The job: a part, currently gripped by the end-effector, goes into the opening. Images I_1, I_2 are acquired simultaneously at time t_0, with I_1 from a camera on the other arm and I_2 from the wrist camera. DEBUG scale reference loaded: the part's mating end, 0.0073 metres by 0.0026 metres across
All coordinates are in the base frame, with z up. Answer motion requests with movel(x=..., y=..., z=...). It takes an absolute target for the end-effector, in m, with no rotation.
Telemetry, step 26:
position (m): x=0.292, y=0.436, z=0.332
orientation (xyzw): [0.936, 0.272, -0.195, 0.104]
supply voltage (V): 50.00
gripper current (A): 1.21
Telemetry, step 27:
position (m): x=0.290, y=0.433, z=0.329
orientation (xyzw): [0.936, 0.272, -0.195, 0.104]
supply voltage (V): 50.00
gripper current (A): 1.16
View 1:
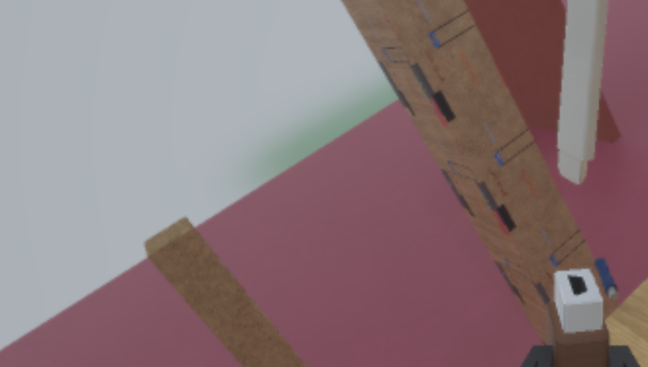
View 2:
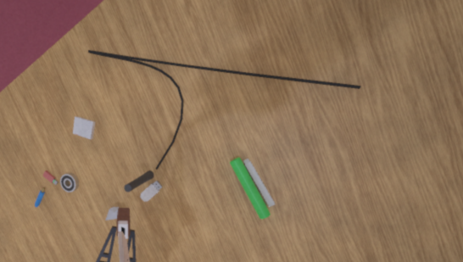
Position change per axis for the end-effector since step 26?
x=-0.002, y=-0.003, z=-0.003

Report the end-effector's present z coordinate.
0.329
